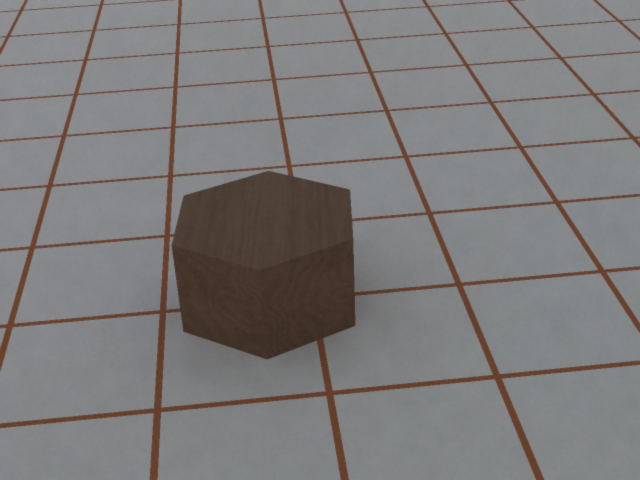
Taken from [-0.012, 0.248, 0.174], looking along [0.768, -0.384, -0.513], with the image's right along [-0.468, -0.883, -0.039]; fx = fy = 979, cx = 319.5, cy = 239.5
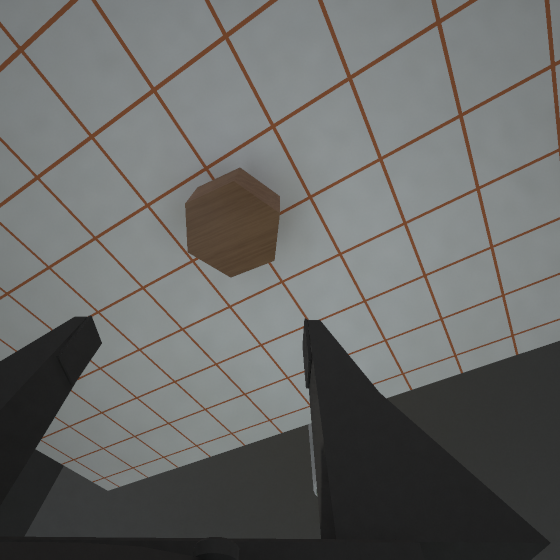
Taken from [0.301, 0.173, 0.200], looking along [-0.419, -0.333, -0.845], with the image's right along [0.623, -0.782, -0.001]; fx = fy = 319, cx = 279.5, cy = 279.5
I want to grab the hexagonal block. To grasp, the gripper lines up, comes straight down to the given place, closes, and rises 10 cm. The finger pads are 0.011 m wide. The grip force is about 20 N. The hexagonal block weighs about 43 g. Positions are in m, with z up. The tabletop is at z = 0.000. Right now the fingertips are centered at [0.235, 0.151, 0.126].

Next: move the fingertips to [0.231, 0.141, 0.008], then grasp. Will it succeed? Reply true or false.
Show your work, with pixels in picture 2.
Open fingertips: [200, 216] and [300, 218]
Their height above the table: 0.008 m
Way in: a finger hits the hexagonal block at [190, 222].
Answer: false

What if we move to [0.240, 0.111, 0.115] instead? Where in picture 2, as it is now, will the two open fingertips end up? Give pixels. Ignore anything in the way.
[222, 351] and [391, 353]

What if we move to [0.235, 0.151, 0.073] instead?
[154, 250] and [296, 253]

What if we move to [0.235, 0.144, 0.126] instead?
[120, 341] and [321, 343]

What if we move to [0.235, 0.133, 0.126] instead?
[151, 356] and [345, 358]

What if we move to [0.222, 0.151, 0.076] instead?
[141, 273] and [279, 275]

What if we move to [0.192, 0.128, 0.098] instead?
[140, 367] and [277, 369]
